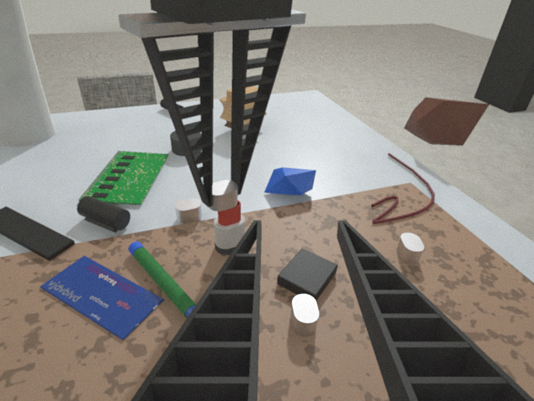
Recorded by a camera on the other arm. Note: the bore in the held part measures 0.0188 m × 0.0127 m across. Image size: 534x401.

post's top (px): (229,204)
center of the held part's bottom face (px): (222,203)
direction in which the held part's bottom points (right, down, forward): [-0.06, 0.79, 0.61]
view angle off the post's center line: 53.8°
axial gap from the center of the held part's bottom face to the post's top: 2.7 mm
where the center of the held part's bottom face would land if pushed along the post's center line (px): (222,206)
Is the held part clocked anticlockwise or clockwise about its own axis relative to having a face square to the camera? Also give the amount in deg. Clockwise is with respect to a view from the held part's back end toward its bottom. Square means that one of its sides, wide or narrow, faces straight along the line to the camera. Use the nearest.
anticlockwise, 21.2°
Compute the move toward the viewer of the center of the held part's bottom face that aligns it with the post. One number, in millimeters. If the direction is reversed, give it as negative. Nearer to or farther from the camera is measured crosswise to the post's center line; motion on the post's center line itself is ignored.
-2.6
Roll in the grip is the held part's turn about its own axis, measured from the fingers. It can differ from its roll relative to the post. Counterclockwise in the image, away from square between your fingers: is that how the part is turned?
No
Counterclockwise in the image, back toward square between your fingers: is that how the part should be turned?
Yes
